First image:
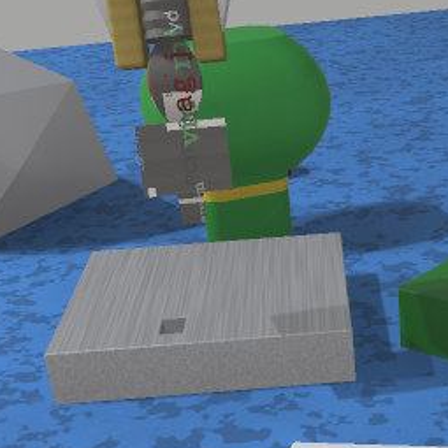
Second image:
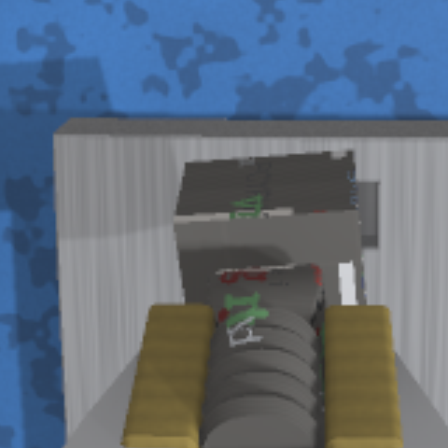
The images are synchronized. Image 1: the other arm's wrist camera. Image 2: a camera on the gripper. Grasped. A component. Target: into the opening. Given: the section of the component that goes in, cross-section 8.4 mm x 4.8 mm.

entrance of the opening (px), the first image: (172, 325)
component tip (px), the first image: (194, 221)
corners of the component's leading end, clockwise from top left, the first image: (183, 220), (206, 218), (205, 222), (182, 224)
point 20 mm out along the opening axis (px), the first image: (158, 238)
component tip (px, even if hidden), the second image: (279, 208)
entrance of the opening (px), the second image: (357, 215)
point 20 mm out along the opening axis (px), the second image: (360, 260)
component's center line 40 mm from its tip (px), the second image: (268, 428)
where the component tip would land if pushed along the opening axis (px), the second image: (288, 158)
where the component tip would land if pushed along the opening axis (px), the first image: (210, 335)
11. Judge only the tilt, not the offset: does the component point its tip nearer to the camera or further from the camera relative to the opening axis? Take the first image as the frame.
nearer
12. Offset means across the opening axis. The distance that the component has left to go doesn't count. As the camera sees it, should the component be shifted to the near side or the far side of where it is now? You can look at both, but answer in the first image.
the far side
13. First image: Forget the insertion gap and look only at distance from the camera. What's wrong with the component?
Too close to the camera.
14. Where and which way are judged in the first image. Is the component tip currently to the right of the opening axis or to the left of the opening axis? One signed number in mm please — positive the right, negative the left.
8
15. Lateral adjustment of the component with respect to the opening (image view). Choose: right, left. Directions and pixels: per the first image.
Left
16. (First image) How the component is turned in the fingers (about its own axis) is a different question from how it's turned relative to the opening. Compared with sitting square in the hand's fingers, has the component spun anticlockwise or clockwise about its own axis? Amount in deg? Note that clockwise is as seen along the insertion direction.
anticlockwise, 5°
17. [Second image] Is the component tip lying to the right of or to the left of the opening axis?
left
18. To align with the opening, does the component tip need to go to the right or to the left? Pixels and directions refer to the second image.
right
